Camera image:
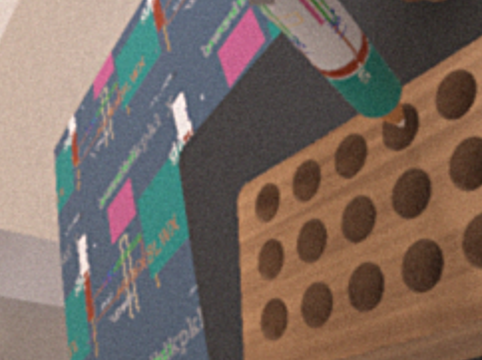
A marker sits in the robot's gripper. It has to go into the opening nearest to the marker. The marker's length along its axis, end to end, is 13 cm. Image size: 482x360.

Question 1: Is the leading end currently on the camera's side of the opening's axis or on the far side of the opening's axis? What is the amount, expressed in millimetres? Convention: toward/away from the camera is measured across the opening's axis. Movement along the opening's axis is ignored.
camera's side, 1.9 mm

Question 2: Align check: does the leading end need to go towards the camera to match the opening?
no

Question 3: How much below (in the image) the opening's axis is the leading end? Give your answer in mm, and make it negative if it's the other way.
-1.0
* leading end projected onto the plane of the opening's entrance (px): [404, 125]
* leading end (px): [402, 124]
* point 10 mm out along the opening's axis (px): [379, 118]
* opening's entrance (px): [400, 127]
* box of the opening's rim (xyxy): [381, 102, 419, 151]
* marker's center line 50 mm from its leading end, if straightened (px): [283, 77]
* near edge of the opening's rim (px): [416, 133]
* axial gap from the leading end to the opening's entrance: 1.3 mm

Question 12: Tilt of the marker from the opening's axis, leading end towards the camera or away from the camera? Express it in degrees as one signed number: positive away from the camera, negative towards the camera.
17.1
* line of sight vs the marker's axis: 31.7 deg
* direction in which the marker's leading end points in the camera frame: [0.54, 0.40, 0.74]
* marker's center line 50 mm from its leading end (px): [338, 49]
